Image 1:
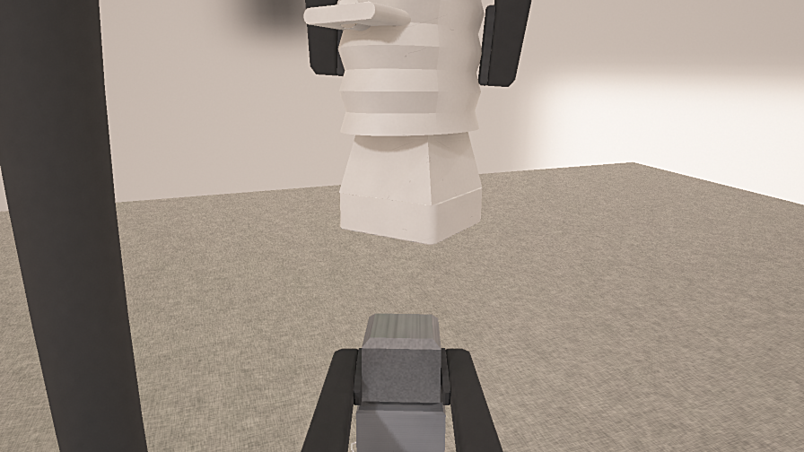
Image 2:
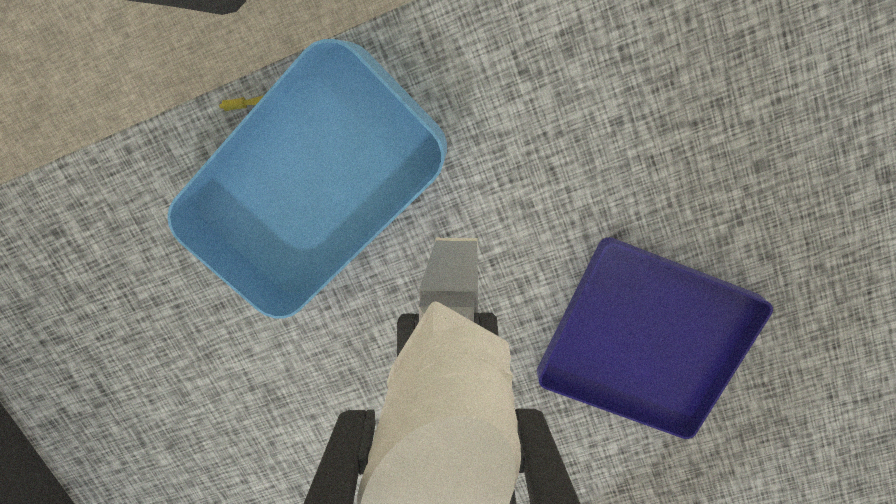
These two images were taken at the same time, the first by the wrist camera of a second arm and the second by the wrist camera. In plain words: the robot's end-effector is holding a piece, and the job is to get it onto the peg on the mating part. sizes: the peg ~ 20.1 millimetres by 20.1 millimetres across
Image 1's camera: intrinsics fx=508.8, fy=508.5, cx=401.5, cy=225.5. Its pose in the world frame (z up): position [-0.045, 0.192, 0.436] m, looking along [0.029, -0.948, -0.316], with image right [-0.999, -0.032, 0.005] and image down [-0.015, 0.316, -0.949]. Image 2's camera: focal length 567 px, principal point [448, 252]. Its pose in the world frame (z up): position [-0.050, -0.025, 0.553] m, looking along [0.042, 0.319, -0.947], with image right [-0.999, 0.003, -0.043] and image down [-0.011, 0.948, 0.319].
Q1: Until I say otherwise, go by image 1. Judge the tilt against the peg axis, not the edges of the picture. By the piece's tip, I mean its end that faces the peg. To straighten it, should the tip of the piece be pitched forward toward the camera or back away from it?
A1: The tip should be pitched forward toward the camera.

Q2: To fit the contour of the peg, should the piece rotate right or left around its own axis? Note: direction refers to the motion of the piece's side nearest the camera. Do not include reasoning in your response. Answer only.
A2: Right

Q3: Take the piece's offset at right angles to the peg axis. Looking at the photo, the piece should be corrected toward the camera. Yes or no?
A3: Yes

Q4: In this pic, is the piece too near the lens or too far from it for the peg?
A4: Too far

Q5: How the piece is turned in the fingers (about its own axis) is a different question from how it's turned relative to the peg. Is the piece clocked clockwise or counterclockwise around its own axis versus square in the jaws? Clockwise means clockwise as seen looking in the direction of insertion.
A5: Clockwise

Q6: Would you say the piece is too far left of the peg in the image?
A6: No

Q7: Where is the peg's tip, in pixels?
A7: [402, 325]

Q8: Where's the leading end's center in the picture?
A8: [412, 224]

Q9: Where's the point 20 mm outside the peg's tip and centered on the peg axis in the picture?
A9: [402, 254]

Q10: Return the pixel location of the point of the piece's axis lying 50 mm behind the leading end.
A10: [414, 23]

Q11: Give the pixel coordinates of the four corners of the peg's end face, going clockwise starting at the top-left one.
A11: [375, 313], [431, 314], [433, 338], [370, 337]

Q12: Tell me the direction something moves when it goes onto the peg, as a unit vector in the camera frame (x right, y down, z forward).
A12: [-0.01, 0.98, 0.22]

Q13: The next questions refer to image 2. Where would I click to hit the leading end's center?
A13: [449, 356]

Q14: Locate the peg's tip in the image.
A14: [446, 335]

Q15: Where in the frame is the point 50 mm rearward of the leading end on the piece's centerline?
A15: [440, 451]

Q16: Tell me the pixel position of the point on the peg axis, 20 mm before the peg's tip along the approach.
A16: [443, 357]

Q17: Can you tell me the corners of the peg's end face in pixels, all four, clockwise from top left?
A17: [423, 313], [468, 314], [468, 356], [424, 355]

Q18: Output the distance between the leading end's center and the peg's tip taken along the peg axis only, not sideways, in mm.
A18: 27.2 mm

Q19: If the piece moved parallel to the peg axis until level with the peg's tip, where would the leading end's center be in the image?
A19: [452, 326]

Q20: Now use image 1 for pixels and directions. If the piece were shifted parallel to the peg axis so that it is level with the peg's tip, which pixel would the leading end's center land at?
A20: [411, 320]
